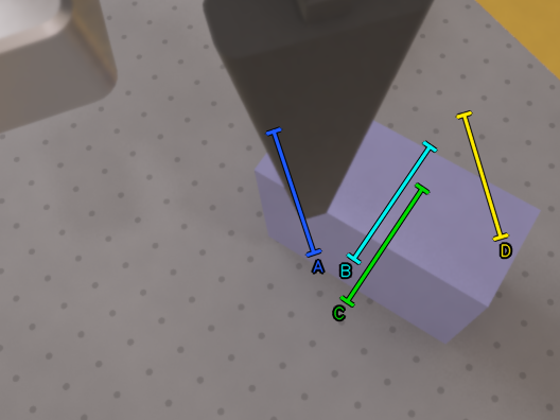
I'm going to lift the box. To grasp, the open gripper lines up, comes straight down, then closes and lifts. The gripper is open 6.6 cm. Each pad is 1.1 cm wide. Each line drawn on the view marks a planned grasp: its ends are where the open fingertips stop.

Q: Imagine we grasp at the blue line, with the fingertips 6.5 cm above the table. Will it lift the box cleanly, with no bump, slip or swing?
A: No.
